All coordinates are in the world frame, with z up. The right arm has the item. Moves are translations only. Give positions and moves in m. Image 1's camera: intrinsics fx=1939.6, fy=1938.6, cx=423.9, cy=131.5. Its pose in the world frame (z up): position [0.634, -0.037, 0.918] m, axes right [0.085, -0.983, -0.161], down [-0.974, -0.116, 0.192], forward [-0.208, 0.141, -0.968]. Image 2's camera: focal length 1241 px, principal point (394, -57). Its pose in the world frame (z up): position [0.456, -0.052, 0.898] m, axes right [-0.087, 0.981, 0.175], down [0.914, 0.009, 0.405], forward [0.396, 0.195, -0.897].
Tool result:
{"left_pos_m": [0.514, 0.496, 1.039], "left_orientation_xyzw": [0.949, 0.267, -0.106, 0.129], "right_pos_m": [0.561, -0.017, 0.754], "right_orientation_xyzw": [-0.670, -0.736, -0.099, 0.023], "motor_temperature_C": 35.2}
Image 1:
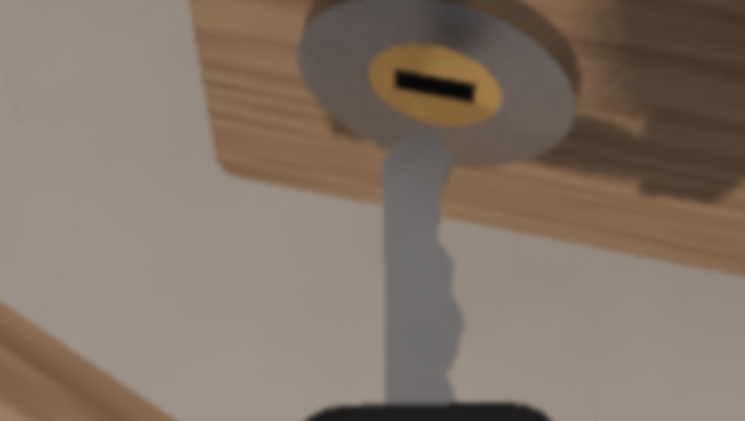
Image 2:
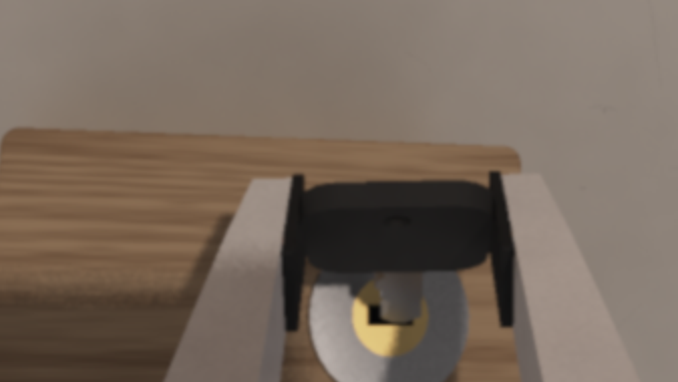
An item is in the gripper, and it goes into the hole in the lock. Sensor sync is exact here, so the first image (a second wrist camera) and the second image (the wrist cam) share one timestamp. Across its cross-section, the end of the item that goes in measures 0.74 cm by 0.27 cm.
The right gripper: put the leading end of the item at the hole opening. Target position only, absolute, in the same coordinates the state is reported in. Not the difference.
[0.565, -0.017, 0.749]
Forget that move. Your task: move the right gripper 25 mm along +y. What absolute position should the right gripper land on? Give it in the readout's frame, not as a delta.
[0.561, 0.008, 0.754]
